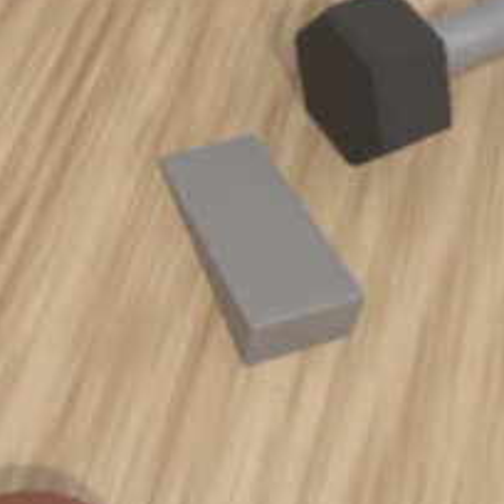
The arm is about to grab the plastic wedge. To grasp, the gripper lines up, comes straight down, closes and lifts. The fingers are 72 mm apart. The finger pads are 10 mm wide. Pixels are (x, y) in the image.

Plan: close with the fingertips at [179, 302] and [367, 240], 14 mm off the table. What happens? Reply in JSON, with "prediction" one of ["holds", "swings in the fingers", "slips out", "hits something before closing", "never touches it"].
{"prediction": "holds"}
